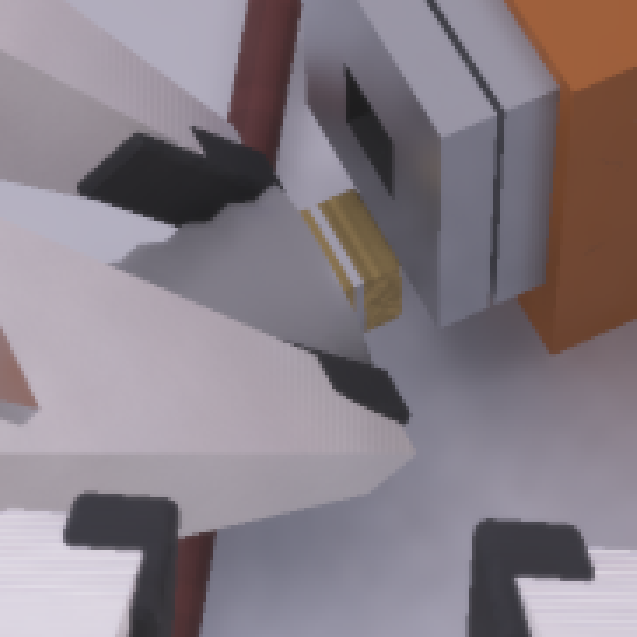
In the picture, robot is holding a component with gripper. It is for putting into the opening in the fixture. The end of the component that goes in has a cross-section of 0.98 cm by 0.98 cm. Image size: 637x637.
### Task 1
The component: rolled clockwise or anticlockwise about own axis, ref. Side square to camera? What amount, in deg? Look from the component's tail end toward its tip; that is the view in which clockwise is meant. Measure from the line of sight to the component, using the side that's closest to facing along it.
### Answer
Anticlockwise, 27.5 deg

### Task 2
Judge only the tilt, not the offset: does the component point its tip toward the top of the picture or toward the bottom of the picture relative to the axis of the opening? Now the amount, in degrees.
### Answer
Up, 1.1 deg

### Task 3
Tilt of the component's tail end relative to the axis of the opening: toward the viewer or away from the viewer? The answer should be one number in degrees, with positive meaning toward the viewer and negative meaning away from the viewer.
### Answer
-0.4
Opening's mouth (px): [369, 132]
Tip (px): [379, 251]
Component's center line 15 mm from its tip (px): [241, 313]
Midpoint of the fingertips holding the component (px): [306, 305]
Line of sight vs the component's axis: 77.5 deg
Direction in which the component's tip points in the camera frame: [0.90, -0.39, 0.19]
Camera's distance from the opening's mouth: 28.6 cm
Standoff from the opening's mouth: 3.7 mm
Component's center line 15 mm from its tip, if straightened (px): [240, 310]
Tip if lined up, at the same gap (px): [336, 146]
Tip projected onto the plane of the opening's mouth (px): [413, 236]
